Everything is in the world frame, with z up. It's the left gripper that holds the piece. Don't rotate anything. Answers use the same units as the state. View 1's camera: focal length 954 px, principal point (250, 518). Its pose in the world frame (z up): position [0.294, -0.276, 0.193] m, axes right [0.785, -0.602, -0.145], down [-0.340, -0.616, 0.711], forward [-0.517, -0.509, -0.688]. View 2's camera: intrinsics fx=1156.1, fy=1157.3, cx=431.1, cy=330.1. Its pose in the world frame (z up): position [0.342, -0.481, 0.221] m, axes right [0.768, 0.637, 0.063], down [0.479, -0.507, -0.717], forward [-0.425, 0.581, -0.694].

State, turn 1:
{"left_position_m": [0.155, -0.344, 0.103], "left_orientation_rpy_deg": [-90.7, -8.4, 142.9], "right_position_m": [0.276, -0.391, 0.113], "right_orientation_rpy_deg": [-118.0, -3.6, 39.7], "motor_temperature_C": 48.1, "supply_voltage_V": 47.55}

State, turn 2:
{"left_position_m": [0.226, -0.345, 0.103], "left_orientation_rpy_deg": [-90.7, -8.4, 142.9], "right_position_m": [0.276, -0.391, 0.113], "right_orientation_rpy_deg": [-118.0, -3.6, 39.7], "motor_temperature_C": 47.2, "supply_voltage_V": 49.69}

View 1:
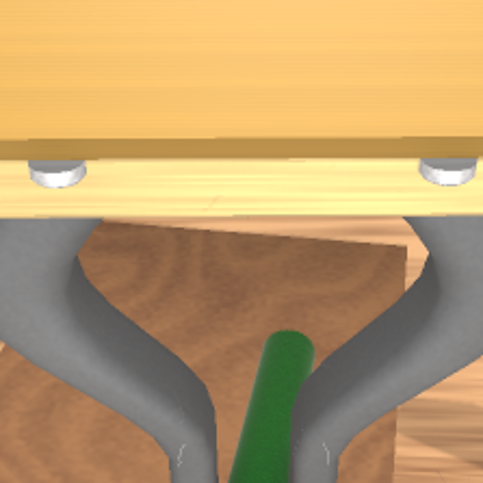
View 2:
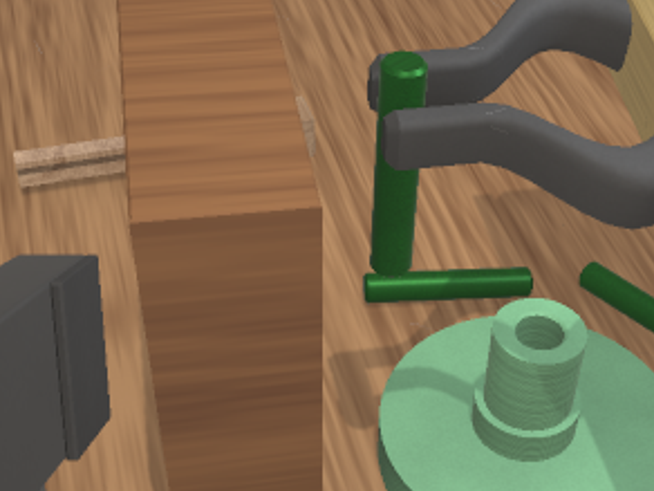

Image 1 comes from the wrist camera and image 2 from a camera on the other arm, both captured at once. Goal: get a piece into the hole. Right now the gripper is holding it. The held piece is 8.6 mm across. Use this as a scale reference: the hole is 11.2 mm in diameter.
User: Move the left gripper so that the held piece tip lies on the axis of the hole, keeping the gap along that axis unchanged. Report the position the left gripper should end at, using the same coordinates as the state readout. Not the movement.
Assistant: [0.248, -0.318, 0.103]

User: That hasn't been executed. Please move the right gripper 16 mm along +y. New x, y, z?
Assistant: [0.276, -0.375, 0.113]
